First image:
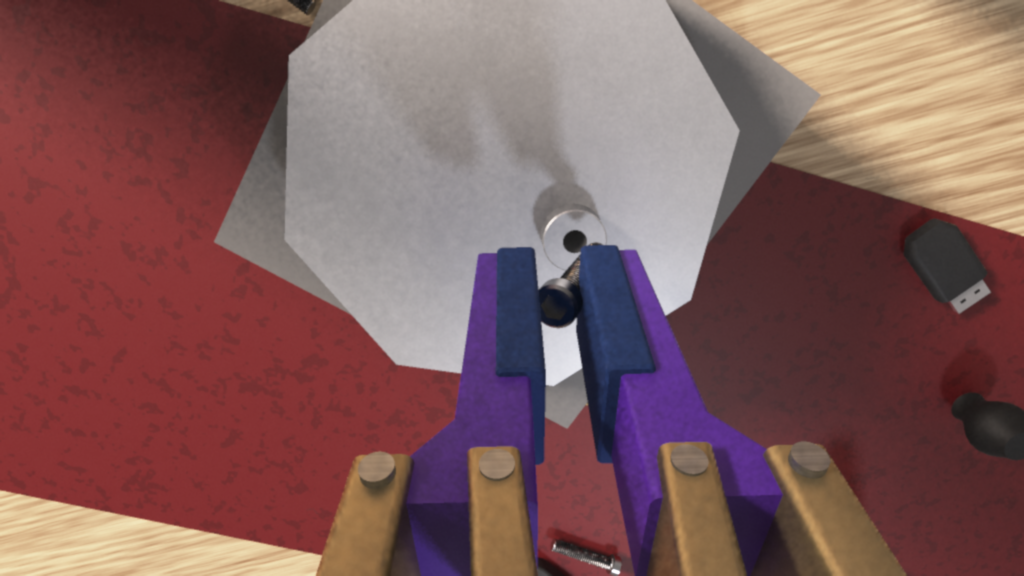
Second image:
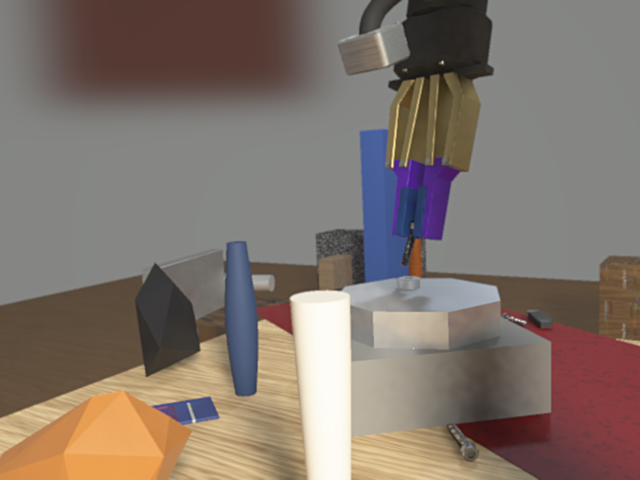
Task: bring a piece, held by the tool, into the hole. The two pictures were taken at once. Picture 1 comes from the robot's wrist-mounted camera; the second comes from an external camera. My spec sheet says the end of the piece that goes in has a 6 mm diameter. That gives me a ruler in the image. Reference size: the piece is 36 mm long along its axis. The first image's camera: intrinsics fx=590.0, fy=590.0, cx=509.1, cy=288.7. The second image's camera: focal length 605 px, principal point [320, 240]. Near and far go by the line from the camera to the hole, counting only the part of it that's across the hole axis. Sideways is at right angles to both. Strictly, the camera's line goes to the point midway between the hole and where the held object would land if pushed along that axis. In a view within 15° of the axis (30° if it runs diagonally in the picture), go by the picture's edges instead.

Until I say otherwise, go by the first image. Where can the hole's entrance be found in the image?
[574, 241]

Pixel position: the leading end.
[596, 253]

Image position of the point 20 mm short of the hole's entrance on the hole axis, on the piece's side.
[584, 266]

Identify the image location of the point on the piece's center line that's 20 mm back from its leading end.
[575, 280]

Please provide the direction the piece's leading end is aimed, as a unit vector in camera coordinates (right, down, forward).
[0.36, -0.35, 0.86]

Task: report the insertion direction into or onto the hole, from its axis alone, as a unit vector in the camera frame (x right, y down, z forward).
[-0.01, -0.36, 0.93]

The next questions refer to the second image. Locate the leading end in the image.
[404, 264]

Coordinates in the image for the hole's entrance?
[408, 278]

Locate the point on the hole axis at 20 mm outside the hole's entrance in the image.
[407, 252]

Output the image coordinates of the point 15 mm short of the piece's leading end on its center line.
[409, 247]

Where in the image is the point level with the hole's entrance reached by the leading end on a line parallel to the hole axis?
[404, 277]

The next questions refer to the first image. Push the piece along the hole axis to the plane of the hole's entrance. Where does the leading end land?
[591, 241]

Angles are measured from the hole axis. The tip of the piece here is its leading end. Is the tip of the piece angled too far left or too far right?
Too far right

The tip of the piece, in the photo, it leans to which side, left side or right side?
right

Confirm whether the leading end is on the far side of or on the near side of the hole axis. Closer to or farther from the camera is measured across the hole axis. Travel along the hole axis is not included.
Far side

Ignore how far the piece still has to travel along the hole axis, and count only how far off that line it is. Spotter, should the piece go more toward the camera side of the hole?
Yes

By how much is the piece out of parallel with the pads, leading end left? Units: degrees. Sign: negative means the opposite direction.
-22
